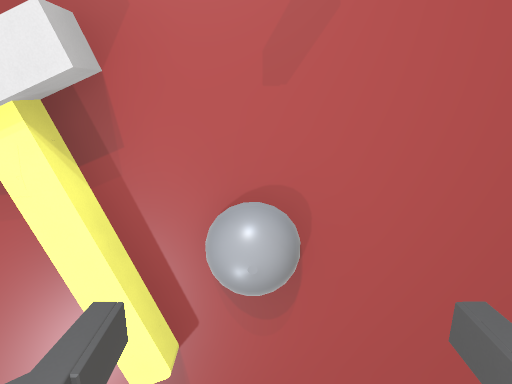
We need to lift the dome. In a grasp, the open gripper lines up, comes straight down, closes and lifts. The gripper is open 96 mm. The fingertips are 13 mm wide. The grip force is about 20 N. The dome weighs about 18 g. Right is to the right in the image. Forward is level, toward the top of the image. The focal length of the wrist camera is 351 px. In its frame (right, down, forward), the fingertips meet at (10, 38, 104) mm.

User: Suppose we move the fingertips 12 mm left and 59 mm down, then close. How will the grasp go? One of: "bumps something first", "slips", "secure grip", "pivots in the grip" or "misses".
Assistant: slips

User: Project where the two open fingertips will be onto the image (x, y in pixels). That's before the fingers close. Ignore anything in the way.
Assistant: (146, 239) and (356, 239)

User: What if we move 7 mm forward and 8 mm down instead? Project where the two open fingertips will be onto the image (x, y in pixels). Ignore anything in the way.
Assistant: (133, 287) and (440, 287)
